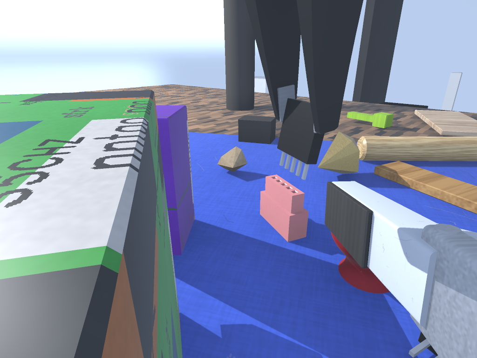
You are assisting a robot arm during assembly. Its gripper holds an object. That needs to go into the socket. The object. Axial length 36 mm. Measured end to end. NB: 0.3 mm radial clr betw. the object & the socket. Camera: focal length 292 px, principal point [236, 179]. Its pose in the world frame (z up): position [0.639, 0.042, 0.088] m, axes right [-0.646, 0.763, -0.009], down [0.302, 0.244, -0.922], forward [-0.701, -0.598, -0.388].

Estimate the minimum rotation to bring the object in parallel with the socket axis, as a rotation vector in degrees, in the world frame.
[6, 8, 0]
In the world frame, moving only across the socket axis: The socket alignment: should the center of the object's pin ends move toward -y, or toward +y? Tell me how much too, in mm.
2.1 mm -y
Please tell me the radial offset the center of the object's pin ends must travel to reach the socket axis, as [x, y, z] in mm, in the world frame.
[3.7, -2.1, 0.0]
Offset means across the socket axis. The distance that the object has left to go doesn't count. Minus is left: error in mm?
3.7 mm
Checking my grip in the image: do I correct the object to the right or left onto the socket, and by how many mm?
Left, 3.7 mm
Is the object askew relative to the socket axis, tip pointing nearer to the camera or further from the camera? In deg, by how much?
4° nearer
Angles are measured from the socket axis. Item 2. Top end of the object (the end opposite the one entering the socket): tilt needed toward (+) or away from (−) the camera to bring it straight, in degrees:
4°
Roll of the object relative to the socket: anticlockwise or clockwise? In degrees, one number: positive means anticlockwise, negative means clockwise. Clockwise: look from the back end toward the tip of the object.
2
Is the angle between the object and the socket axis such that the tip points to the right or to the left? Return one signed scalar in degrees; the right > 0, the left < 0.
-9
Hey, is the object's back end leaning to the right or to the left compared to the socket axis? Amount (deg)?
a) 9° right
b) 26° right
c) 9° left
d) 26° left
a
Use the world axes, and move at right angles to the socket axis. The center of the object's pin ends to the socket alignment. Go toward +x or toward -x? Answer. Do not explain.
+x
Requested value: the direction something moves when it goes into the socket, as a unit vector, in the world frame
[0.00, 0.00, -1.00]
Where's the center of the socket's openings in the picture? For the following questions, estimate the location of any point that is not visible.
[283, 184]
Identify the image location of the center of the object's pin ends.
[291, 171]
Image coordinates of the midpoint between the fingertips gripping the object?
[304, 125]
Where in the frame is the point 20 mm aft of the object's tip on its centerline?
[300, 134]
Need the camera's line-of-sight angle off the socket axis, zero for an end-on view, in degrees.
66
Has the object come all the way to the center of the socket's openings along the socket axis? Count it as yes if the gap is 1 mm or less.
No
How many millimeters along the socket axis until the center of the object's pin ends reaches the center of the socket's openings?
6.5 mm
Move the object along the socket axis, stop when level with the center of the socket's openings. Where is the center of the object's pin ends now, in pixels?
[290, 183]
